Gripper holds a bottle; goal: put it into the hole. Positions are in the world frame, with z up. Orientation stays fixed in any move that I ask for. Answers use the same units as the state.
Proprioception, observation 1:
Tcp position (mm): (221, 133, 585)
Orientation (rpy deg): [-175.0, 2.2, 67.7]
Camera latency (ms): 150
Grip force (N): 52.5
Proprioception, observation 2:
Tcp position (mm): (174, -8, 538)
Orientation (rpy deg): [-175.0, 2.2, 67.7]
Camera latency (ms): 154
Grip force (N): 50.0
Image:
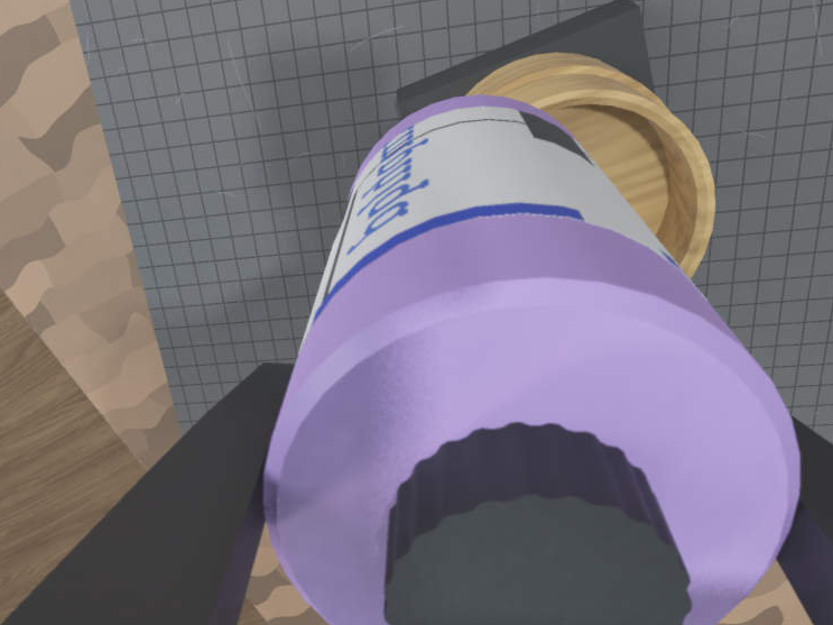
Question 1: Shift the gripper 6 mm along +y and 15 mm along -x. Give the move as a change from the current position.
(-15, 6, 0)
